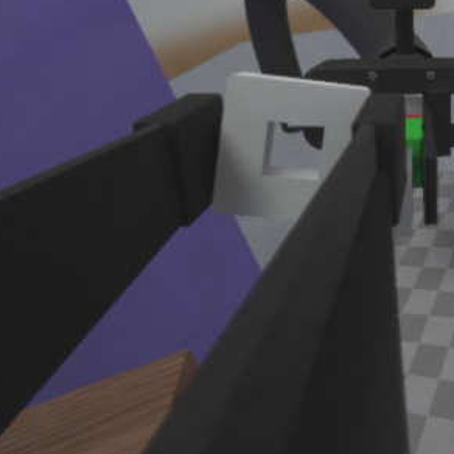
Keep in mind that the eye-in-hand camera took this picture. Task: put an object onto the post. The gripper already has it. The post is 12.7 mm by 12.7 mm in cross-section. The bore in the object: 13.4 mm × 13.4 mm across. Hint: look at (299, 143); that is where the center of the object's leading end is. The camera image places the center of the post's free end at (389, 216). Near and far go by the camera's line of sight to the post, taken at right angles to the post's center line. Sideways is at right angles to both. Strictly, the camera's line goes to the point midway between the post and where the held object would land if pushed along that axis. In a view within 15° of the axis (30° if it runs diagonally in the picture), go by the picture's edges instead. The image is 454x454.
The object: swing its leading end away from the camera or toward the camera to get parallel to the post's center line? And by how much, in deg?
toward, 7°
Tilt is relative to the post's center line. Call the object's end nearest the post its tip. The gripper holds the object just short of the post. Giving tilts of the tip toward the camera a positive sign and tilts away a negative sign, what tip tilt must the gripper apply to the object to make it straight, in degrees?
+7°
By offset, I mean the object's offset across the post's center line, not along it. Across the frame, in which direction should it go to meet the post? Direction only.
right
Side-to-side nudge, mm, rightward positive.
30 mm
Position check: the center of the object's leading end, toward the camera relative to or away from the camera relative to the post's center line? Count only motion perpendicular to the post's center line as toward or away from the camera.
toward
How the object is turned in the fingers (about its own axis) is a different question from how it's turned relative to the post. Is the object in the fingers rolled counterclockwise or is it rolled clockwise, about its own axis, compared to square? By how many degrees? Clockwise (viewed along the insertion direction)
clockwise, 8°
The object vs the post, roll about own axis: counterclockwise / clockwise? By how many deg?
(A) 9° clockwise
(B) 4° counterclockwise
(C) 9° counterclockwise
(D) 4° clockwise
A
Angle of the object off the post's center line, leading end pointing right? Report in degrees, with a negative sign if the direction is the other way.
-3
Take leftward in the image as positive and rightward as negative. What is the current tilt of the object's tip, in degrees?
3°
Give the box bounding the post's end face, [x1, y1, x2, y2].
[366, 194, 412, 238]
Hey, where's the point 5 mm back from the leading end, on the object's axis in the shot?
(296, 146)
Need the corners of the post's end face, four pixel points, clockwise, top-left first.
(366, 195), (411, 194), (412, 236), (367, 238)
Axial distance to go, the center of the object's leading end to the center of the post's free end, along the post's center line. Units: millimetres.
3 mm
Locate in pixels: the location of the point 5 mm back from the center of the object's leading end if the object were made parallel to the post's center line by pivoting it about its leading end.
(294, 148)
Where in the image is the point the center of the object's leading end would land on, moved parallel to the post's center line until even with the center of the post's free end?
(302, 139)
